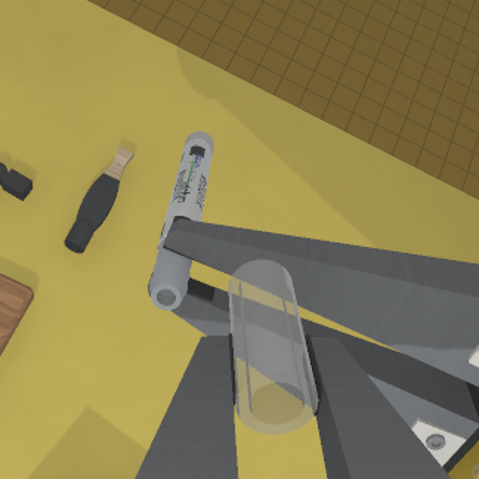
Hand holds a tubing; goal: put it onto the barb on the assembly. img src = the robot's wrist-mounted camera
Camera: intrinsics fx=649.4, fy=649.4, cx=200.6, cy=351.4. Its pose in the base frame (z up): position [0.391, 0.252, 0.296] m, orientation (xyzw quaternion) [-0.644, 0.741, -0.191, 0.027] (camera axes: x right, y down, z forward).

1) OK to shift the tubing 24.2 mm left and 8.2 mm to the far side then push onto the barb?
Not yet. Tilt the tubing's tail end 3.9° left, pivoting on its leading end. Then make that move, and push it straight on.

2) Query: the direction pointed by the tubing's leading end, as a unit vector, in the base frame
[0.78, -0.26, -0.57]

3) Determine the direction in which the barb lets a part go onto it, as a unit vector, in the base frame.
[0.78, -0.33, -0.53]

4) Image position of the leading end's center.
(260, 287)

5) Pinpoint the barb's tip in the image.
(166, 297)

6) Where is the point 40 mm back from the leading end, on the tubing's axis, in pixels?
(274, 384)

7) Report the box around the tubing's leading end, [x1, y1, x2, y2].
[228, 258, 292, 314]

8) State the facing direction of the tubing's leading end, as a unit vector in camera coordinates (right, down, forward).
[0.00, -0.58, 0.81]

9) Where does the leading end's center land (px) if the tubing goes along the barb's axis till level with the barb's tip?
(260, 281)

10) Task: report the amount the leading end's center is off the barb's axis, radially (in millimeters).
25.5 mm
